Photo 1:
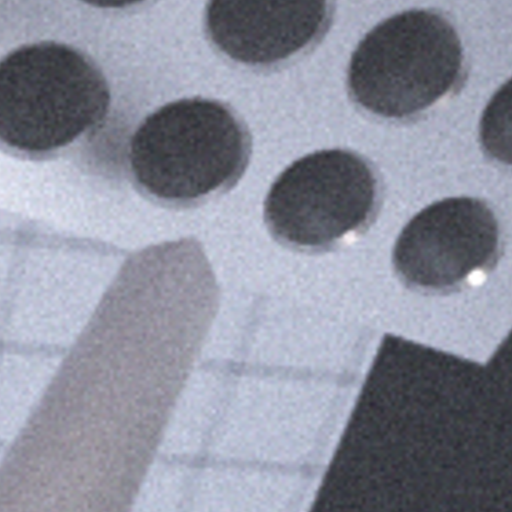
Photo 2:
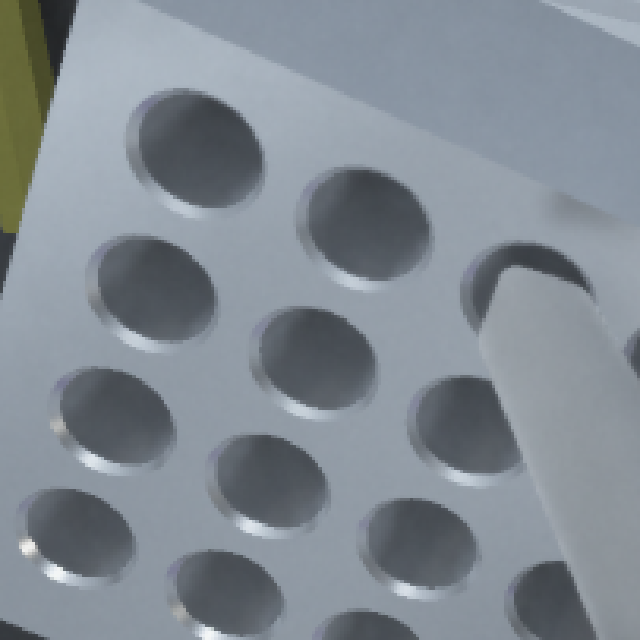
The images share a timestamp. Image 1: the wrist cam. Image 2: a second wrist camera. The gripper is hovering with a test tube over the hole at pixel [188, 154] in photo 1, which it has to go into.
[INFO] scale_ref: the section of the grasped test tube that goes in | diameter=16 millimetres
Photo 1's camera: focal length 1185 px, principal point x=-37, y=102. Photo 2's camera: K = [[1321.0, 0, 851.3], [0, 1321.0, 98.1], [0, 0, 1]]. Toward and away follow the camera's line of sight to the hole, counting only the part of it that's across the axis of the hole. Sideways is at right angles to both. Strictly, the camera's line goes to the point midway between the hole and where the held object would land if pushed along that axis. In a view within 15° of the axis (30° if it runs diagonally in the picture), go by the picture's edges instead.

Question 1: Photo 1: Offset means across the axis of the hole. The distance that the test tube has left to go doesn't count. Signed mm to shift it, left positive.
-7 mm

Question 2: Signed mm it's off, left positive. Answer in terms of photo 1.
7 mm

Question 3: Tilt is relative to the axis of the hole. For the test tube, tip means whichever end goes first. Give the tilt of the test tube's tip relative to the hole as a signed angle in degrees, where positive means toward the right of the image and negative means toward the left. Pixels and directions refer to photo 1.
+25°

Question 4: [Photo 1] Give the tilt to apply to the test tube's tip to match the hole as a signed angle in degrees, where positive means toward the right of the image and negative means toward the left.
-25°

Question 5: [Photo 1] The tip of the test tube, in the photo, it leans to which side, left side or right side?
right

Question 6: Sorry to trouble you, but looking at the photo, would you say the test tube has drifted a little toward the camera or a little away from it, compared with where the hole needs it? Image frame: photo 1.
away

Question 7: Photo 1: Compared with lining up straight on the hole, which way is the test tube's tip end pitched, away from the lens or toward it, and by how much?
Away from the lens, 18°
